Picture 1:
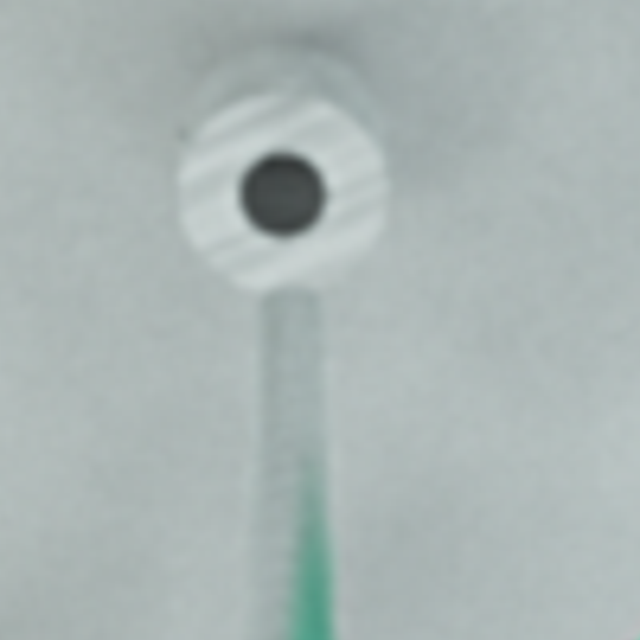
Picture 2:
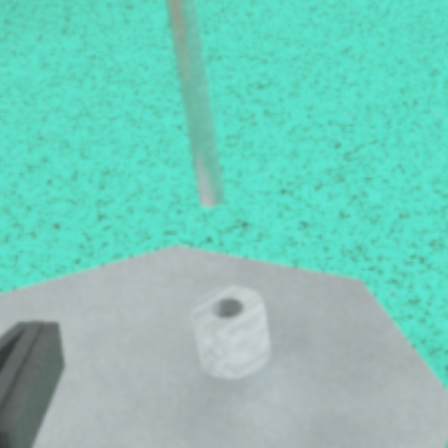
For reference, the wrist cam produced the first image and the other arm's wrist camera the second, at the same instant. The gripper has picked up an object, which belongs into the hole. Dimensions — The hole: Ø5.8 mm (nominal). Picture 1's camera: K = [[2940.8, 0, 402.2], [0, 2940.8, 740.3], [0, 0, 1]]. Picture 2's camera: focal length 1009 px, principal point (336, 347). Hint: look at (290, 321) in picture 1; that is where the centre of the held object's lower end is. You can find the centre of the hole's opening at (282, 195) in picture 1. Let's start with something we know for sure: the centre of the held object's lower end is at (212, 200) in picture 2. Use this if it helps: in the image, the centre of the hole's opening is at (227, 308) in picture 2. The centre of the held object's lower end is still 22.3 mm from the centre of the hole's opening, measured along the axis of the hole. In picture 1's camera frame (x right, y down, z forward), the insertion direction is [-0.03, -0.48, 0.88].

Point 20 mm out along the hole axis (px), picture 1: (282, 307)
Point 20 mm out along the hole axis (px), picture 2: (211, 212)
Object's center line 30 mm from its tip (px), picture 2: (183, 22)
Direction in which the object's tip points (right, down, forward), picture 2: [0.06, 0.77, 0.64]
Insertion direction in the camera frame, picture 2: [0.06, 0.77, 0.64]
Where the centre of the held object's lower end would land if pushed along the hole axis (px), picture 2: (230, 307)
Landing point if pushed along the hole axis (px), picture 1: (290, 195)
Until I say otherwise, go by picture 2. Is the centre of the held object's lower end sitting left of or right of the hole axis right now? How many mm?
Right, 0.5 mm
